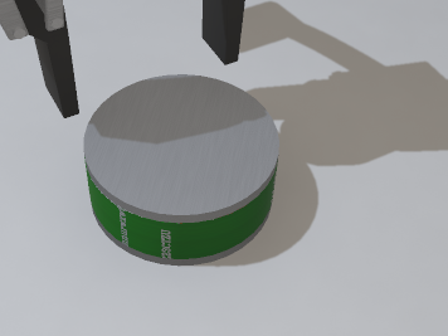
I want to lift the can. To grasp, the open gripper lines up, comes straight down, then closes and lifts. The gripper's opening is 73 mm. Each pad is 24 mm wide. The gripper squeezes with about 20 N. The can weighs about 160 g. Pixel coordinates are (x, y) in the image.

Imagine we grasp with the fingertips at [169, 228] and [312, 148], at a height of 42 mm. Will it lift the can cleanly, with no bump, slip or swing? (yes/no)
no
